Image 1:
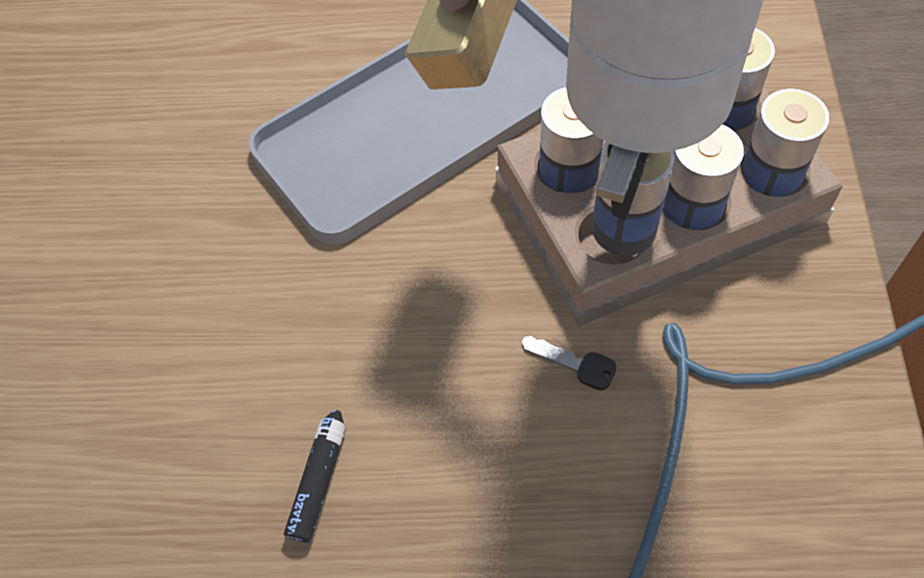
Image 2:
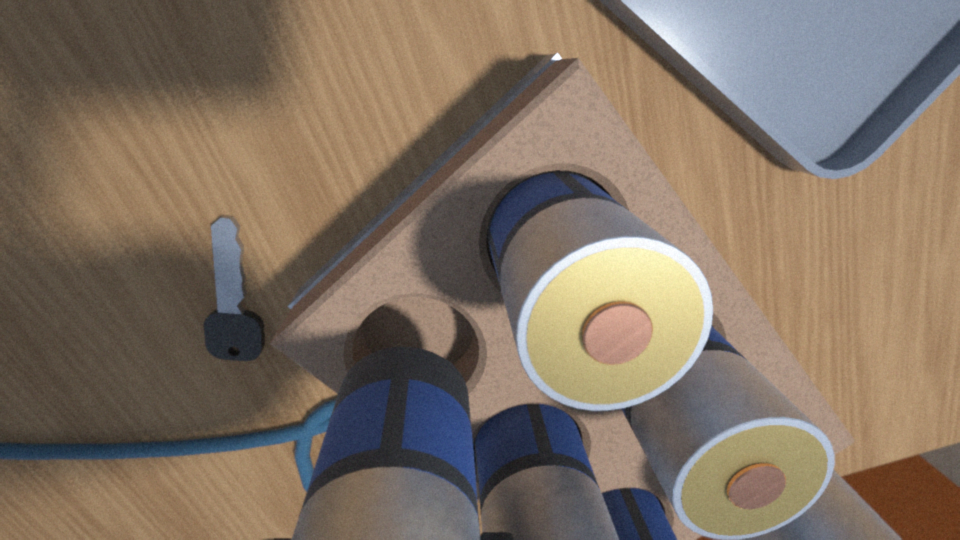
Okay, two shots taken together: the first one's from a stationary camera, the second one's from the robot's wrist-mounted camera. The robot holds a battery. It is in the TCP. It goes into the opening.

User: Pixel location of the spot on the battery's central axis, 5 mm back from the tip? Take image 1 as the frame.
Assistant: (625,223)

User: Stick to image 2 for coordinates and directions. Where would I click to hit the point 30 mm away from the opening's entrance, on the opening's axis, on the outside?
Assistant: (409,436)

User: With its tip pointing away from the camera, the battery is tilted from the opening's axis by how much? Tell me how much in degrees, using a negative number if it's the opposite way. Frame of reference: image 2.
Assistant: 0

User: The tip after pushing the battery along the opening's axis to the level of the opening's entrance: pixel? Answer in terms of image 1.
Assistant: (622,239)

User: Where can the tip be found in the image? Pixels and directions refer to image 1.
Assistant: (624,228)

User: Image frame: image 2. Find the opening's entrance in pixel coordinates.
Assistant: (416,357)

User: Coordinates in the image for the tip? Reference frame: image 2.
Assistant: (404,400)

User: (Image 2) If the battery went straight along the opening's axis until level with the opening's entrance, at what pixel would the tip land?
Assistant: (407,375)

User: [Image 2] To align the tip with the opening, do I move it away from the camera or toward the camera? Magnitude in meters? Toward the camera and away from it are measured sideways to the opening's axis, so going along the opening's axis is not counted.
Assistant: toward, 0.0063 m

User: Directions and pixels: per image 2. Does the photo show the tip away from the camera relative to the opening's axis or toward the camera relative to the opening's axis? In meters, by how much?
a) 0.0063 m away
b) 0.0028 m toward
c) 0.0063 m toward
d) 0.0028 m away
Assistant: a

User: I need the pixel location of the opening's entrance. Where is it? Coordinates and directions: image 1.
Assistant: (612,232)

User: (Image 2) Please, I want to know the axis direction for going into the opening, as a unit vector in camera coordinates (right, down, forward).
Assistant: [-0.07, -0.39, 0.92]

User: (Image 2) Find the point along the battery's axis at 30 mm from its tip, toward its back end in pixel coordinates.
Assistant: (393,498)

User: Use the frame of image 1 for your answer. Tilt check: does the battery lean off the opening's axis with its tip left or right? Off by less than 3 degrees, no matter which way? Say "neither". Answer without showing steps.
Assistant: neither

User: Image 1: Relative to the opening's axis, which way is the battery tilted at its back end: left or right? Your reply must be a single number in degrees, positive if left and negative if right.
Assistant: 0
